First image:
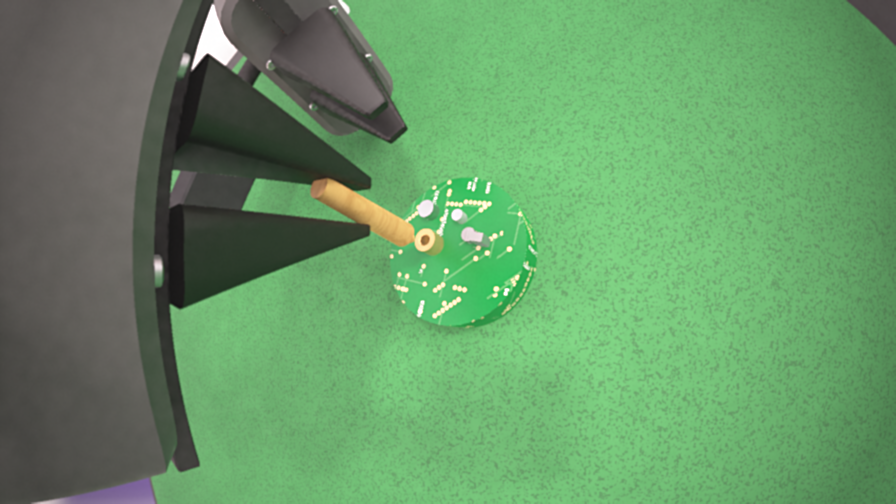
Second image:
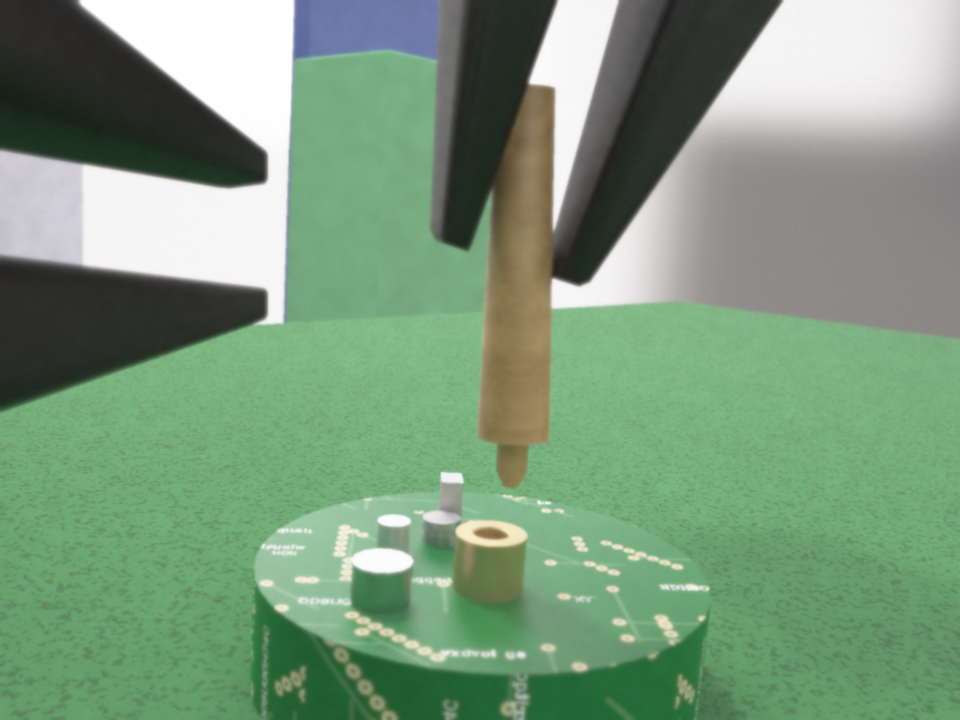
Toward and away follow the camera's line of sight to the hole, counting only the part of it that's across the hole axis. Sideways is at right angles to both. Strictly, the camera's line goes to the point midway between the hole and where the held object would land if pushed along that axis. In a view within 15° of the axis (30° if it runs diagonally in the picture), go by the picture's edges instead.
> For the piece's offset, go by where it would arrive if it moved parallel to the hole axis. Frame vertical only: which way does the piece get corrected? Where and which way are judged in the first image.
Toward the top

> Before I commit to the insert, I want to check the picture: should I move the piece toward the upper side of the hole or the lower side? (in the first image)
Move it toward the upper side in the picture.

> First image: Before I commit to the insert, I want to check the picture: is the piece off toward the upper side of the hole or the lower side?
It's off toward the lower side in the picture.

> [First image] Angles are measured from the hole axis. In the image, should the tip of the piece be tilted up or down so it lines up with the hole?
up

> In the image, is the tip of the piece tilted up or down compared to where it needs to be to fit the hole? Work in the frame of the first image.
down

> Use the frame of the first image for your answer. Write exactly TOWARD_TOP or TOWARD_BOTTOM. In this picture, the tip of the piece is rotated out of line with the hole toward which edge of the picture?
TOWARD_BOTTOM
